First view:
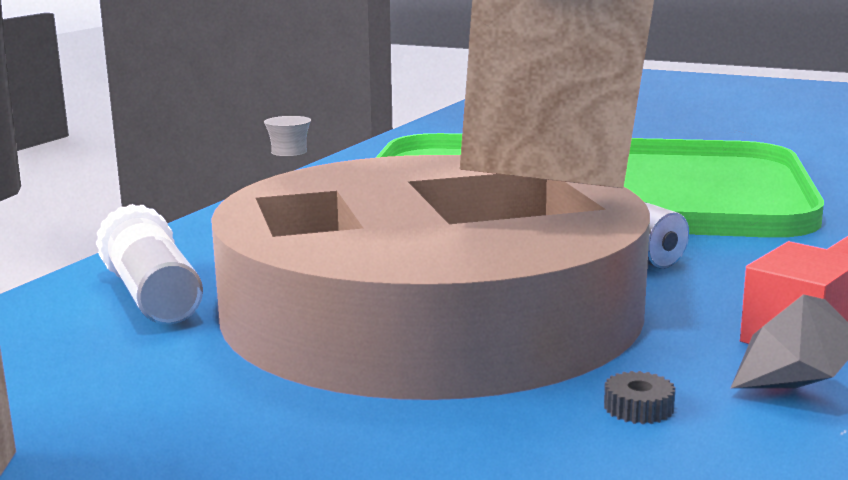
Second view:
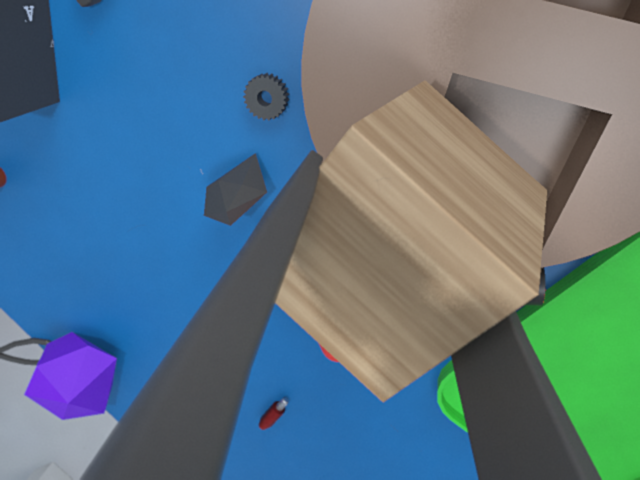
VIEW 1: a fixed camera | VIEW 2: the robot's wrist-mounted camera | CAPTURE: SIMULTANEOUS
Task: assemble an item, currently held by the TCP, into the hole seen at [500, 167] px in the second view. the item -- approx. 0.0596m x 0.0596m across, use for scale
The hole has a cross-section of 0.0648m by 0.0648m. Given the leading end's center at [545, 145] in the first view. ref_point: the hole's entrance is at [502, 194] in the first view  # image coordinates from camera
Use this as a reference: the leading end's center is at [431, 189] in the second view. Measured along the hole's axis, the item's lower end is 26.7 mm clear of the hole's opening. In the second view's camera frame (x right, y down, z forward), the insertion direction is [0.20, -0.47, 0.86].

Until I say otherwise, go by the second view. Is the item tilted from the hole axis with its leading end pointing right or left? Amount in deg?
right, 11°
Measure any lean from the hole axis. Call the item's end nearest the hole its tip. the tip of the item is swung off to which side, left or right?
right
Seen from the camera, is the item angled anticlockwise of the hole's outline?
No
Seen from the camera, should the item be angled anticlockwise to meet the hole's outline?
Yes
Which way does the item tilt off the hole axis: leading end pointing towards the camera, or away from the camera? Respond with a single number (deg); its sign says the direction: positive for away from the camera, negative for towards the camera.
5
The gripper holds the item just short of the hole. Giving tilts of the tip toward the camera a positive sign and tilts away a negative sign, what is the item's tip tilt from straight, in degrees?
-5°
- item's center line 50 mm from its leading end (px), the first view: [560, 20]
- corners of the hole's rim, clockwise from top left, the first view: [407, 181], [547, 169], [606, 209], [449, 224]
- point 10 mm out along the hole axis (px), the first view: [502, 171]
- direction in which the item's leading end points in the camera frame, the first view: [-0.05, 0.86, 0.51]
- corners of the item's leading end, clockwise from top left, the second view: [425, 79], [547, 189], [436, 282], [334, 189]
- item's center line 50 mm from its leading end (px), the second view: [396, 241]
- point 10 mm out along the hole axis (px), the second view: [502, 175]
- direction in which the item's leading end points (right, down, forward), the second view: [0.40, -0.41, 0.82]
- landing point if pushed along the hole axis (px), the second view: [432, 166]
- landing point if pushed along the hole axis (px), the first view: [544, 211]
